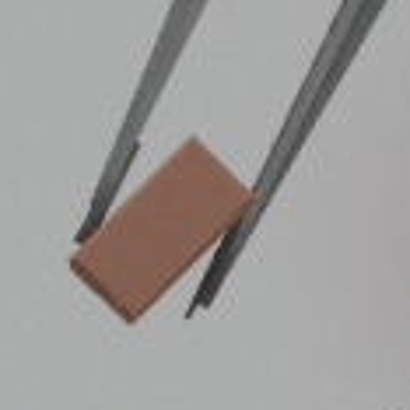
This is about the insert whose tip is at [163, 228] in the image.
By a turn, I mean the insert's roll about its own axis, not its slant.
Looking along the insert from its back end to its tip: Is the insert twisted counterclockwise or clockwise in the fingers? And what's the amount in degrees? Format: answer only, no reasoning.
18.1 deg counterclockwise
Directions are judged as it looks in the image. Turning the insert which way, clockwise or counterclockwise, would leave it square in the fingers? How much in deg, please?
18.1 deg counterclockwise
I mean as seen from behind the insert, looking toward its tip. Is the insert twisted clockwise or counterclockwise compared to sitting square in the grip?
Counterclockwise
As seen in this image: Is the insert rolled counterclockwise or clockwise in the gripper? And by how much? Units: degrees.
18.1 deg clockwise
